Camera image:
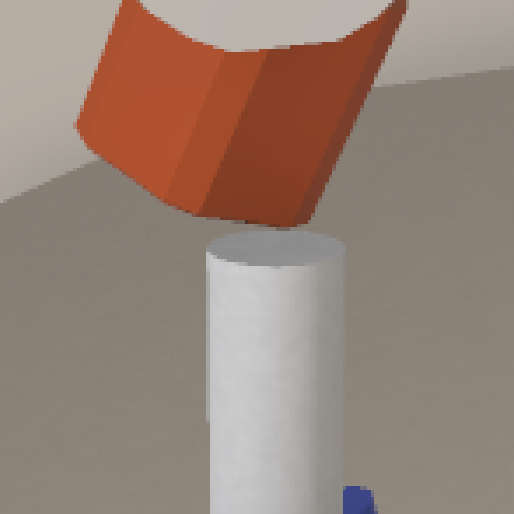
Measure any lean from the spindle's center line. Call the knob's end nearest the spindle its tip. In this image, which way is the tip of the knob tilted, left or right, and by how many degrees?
Left, 22 degrees
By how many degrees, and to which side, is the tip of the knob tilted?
22° to the left
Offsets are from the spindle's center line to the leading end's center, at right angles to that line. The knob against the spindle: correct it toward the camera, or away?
toward the camera
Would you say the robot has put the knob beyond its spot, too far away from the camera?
Yes
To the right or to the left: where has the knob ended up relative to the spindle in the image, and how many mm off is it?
To the left, 4 mm
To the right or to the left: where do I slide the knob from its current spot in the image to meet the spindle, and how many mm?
To the right, 4 mm
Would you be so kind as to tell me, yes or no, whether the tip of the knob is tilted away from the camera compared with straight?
Yes
